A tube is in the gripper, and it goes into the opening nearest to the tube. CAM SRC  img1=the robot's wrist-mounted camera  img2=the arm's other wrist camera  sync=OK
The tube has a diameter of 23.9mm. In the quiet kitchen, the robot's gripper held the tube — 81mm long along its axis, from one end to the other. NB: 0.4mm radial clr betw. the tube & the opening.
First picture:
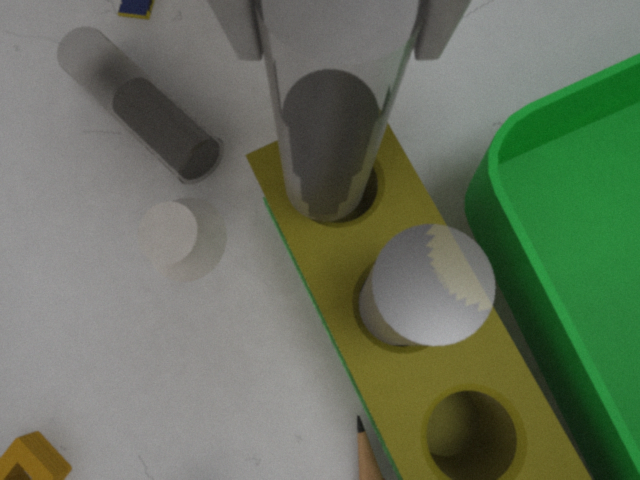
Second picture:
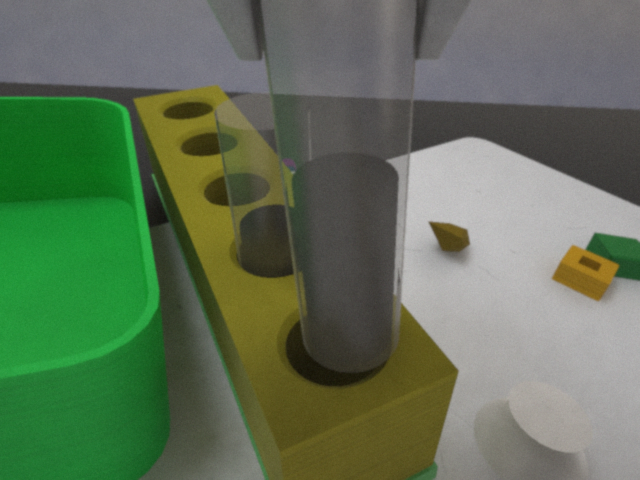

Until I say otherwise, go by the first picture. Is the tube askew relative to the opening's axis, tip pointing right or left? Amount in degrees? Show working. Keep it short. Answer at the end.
Tip at (324, 184)
50 mm back along its center line: (331, 100)
If it were straight, that would be at (319, 100)
The difference has a component of 12.7 px right
At about 5.02 px/mm, that's 12.7 / 5.02 = 2.5 mm
Its back end leans asin(2.5 / 50) = 3° that way, so its tip points left
Final answer: Left, 3 deg
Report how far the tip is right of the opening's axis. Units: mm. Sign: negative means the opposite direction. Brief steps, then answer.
Tip at (324, 184), opening at (338, 182)
Gap along the axis ≈ 0.7 mm
Pushed straight in, it lands at (324, 185)
Its miss has a component of 13.5 px left
Scale that way ≈ 3.27 px/mm
Offset = 13.5 / 3.27 = 4.1 mm
Final answer: -4.1
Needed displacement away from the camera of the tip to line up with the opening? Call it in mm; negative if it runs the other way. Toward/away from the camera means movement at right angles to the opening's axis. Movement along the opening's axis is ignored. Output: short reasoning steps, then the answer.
The first picture: tip at (324, 184), opening at (338, 182)
The second picture: tip at (350, 334), opening at (334, 339)
Let g be the gap along the axis, d the offset away from the first picture's camera, and s the offset to the right in the first picture
s ≈ -4.1 mm
In the first picture it looks -0.6 mm out along the axis: 0.33 g + 0.94 d + 0.04 s = -0.6
In the second picture it looks 1.1 mm out along the axis: 0.64 g - 0.77 d - 0.02 s = 1.1
Solving: g = 0.7 mm, d = -0.7 mm
Final answer: 0.7
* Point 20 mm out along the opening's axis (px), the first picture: (338, 156)
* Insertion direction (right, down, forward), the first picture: [0.03, 0.21, 0.98]
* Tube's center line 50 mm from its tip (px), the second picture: (343, 154)
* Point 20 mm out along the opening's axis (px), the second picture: (334, 280)
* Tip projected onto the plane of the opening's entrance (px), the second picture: (350, 336)
